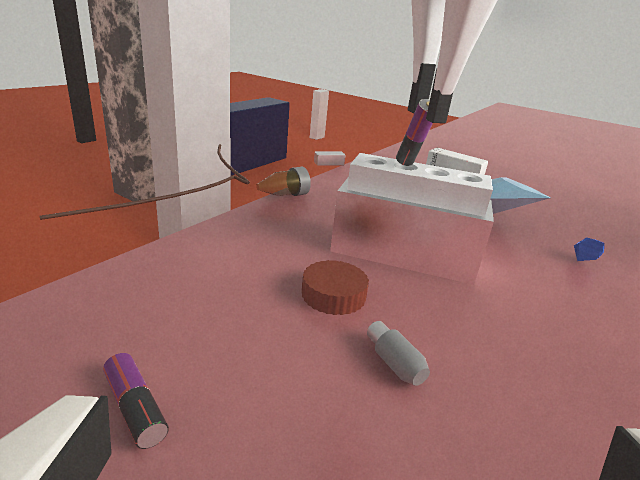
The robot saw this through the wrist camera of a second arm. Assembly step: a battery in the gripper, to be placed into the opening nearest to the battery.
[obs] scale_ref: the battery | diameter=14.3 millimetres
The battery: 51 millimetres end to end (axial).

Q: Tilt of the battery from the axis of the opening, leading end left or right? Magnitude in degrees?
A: Left, 11 degrees
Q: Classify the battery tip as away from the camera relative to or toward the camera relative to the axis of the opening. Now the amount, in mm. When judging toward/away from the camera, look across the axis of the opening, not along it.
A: Unclear from this view: somewhere between 4 mm toward and 8 mm away. I'd look again from closer, or from another side.
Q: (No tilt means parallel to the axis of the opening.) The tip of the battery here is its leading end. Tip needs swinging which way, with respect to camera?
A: Toward the camera.
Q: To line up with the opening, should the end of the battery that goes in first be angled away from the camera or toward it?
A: toward
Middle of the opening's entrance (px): [405, 166]
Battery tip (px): [404, 159]
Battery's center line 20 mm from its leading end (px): [413, 139]
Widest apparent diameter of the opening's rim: 20 px
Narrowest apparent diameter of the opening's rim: 6 px
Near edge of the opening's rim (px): [405, 169]
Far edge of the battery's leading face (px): [406, 153]
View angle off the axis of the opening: 73 degrees
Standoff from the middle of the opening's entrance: 5 mm
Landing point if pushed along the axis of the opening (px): [403, 165]
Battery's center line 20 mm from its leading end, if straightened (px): [409, 133]
